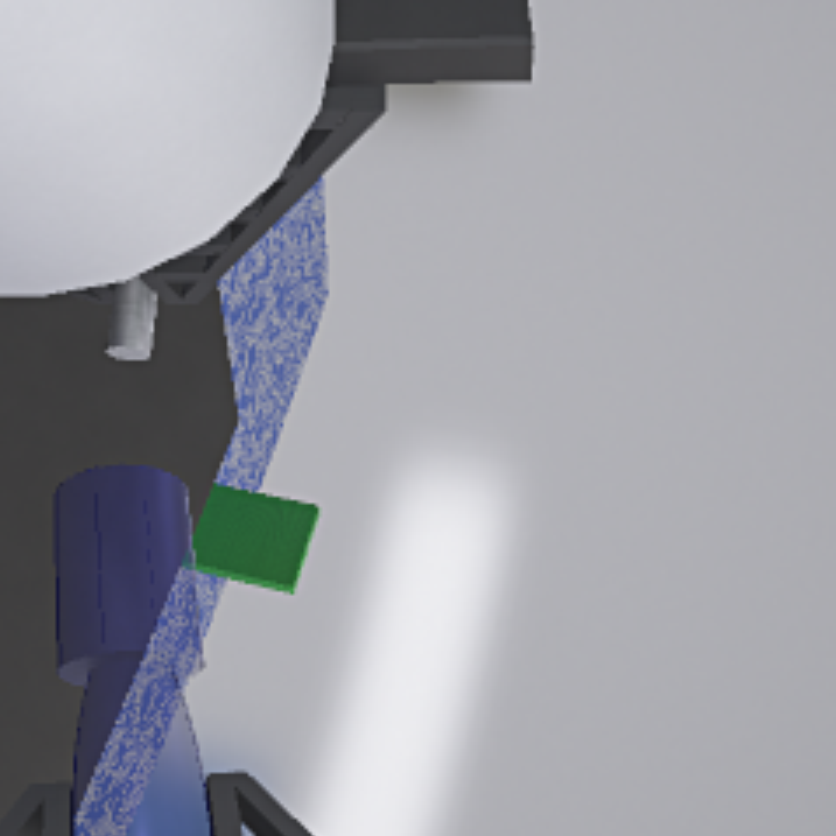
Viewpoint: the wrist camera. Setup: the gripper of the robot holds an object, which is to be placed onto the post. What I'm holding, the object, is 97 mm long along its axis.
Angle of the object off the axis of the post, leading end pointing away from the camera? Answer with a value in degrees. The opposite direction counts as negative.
20

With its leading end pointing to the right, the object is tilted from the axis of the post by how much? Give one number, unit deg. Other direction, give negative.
-8

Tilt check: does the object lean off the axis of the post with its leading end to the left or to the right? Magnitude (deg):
8 deg left

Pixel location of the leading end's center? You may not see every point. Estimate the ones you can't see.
(120, 495)

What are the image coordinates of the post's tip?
(128, 353)

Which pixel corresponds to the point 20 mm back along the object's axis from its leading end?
(128, 634)

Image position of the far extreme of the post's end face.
(127, 360)

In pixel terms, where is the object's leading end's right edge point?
(186, 494)

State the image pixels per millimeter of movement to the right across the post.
7.0

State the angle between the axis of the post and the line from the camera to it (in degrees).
73

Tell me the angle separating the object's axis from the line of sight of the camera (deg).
63

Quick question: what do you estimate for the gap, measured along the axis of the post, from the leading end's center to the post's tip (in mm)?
20.5

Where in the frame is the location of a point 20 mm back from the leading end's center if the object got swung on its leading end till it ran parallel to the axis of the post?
(104, 641)

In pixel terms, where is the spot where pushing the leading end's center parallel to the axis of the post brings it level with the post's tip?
(137, 352)
